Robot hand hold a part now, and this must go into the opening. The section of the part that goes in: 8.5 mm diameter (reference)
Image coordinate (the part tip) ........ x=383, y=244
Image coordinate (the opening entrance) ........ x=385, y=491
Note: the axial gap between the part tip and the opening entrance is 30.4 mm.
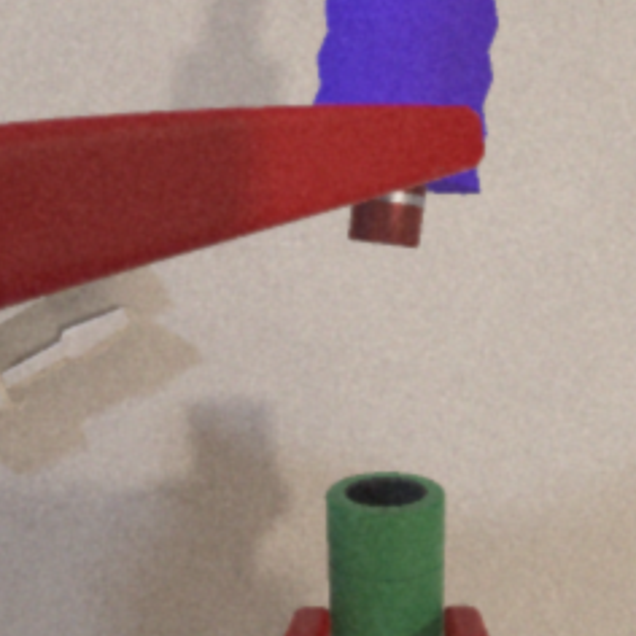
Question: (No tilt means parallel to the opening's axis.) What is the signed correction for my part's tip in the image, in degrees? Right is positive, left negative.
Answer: 8°

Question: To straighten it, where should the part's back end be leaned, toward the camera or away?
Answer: It should be leaned toward the camera.
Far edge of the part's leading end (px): x=382, y=244
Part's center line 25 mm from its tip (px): x=408, y=36
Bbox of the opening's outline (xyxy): [346, 477, 424, 505]
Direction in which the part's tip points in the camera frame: [-0.12, 0.99, 0.03]
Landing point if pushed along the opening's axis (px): x=385, y=491
